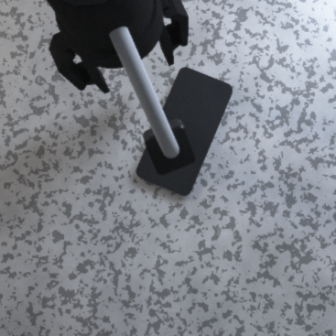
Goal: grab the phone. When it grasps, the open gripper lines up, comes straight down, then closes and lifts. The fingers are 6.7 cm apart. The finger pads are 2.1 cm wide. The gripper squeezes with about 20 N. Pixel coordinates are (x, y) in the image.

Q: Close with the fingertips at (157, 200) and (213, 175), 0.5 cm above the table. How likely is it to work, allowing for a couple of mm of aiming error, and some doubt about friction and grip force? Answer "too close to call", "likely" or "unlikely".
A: unlikely
